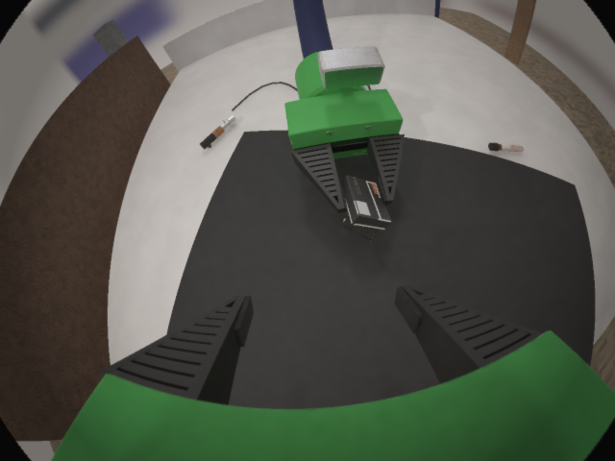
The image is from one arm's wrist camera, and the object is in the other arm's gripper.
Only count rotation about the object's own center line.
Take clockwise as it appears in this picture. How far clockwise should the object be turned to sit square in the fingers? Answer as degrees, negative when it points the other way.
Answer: -30
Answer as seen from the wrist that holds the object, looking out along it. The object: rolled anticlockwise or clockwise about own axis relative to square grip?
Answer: Anticlockwise
